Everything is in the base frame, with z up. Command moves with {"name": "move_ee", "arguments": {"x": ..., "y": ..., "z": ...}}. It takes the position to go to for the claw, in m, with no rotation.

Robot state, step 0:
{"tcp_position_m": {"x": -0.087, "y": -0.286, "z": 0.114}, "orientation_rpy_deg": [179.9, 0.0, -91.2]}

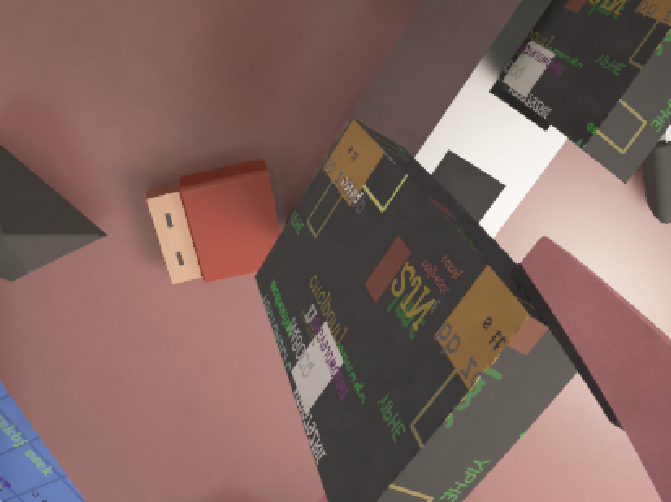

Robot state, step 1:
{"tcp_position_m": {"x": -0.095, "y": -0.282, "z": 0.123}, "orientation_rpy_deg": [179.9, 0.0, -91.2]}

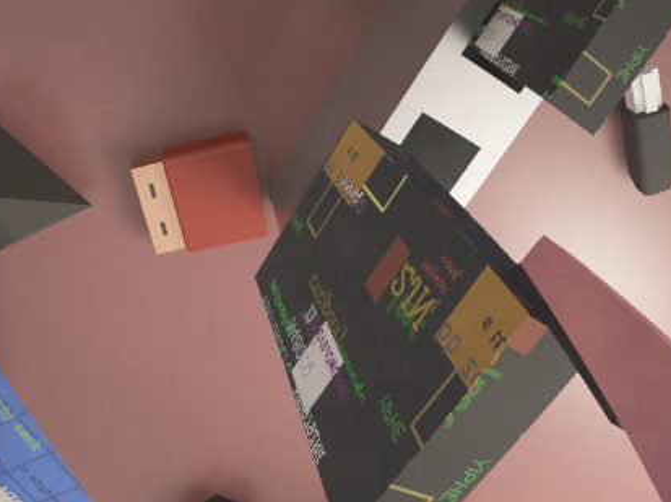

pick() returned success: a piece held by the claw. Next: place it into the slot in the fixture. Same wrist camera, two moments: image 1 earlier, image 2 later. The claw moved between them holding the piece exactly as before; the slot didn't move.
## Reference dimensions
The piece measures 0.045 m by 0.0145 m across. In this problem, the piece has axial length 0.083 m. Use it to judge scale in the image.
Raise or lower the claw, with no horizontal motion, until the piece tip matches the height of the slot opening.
{"name": "move_ee", "arguments": {"x": -0.095, "y": -0.282, "z": 0.106}}
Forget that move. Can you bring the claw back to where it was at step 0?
{"name": "move_ee", "arguments": {"x": -0.087, "y": -0.286, "z": 0.114}}
